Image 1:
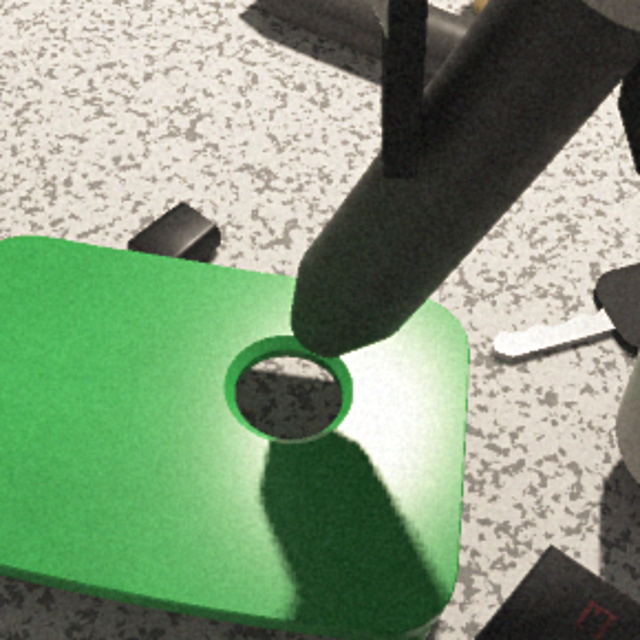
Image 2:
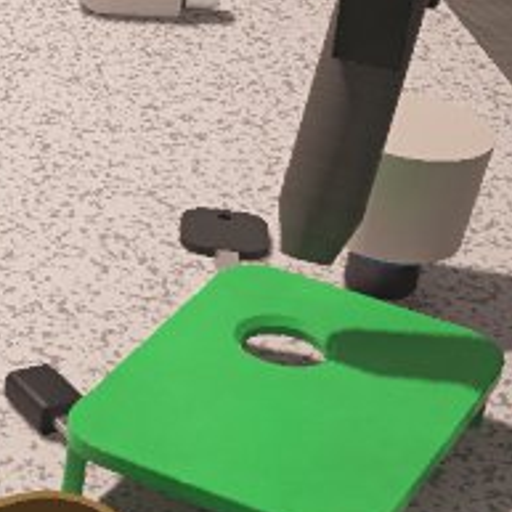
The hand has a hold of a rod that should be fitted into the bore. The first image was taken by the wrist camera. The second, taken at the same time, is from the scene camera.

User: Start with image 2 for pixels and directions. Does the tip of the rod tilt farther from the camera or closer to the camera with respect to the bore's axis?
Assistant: Closer
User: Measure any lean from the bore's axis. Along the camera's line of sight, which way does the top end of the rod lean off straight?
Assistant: Away from the camera
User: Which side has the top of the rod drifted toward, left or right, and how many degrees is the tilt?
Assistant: Right, 5°
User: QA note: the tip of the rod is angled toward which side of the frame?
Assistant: Left
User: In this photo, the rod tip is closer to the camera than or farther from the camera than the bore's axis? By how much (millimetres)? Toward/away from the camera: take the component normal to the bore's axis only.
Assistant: 4.6 mm farther
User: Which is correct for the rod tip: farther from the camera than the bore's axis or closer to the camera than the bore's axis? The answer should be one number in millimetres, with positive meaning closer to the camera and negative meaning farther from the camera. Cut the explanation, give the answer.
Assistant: -4.6
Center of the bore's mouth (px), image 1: x=289, y=387
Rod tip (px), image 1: x=322, y=327
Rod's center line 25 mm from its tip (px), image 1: x=390, y=245
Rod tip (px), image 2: x=305, y=258
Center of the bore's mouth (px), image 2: x=285, y=340
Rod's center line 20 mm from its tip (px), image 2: x=330, y=176
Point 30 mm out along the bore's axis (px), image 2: x=307, y=228
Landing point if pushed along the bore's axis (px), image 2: x=291, y=331
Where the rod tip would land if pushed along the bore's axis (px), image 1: x=314, y=389
